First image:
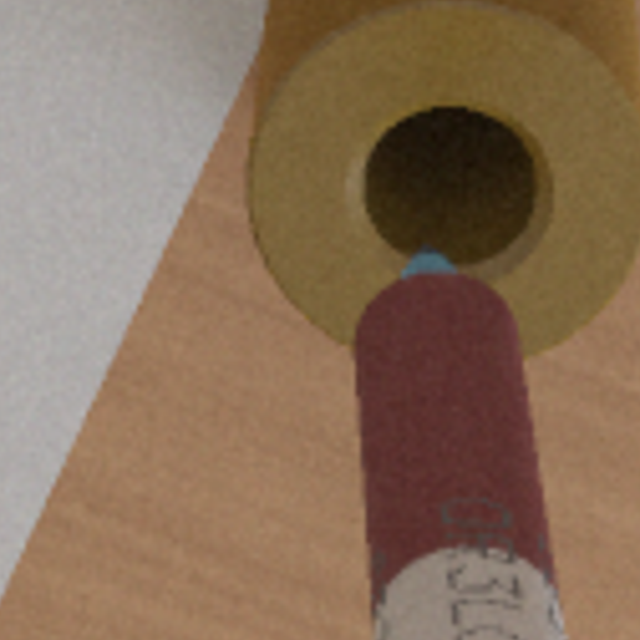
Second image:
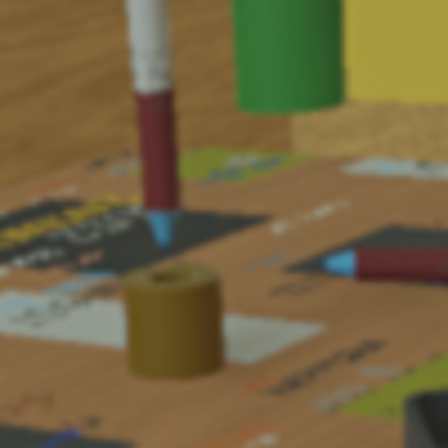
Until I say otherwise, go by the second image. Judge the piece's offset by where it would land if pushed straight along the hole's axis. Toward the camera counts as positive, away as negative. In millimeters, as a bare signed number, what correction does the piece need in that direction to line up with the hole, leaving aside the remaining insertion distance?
2
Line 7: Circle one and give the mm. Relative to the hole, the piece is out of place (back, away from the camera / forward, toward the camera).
Back, away from the camera, 2 mm
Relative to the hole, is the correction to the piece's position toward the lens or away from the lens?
Toward the lens
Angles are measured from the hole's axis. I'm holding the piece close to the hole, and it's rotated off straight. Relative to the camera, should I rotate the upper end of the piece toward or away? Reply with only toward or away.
away
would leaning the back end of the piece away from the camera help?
yes
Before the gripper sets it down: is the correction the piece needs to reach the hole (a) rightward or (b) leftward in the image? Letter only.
a
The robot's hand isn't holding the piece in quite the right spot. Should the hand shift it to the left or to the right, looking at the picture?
It should shift it to the right.
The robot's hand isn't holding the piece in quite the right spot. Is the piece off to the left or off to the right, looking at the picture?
It's off to the left.
